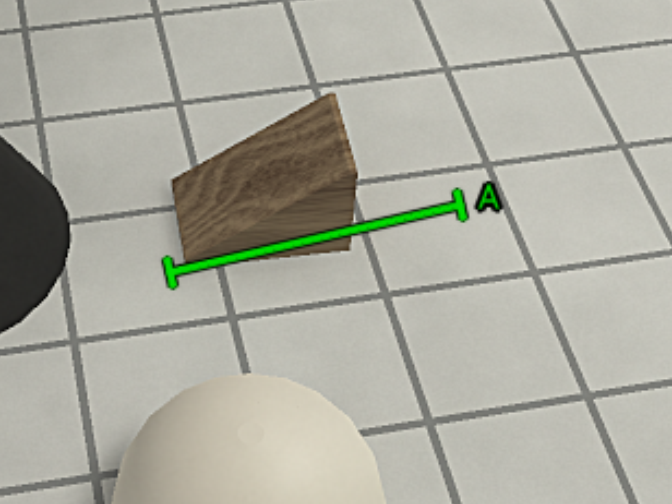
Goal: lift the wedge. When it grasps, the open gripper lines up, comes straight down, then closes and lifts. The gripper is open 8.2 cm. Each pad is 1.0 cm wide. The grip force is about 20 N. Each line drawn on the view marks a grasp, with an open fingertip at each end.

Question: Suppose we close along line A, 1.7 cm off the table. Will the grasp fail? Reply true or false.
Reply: true
